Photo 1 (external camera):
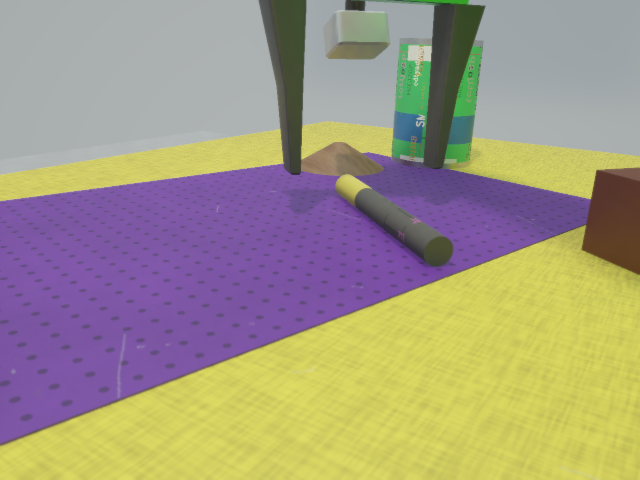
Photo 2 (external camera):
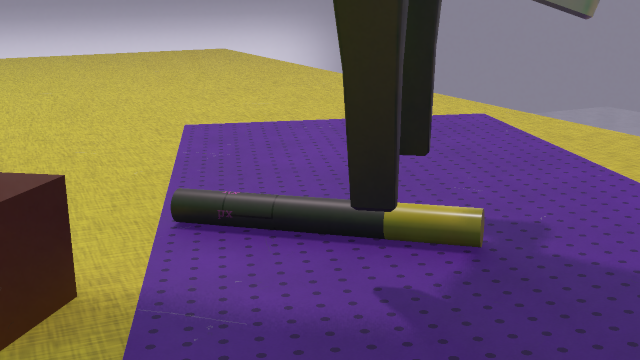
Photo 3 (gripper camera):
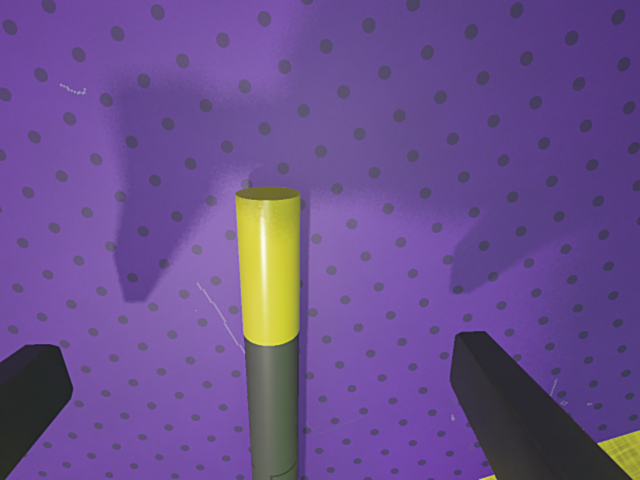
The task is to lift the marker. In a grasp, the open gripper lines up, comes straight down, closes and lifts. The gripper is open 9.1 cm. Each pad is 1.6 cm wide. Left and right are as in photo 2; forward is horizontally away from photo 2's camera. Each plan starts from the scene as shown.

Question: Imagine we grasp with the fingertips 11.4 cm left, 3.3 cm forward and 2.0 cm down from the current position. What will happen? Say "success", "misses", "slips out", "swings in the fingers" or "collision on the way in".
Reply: misses

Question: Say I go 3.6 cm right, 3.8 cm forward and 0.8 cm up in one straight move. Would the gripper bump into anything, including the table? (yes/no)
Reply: no

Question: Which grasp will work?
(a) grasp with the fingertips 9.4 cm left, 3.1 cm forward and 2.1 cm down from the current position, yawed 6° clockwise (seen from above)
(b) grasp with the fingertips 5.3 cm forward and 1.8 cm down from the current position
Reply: (a)

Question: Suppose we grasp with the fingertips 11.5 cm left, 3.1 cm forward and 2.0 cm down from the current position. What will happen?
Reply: The fingers miss it, and close on air.

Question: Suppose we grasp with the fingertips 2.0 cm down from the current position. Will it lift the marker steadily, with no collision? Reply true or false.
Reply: true

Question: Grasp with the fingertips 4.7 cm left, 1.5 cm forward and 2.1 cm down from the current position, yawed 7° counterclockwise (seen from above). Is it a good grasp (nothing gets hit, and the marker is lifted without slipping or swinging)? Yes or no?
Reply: Yes
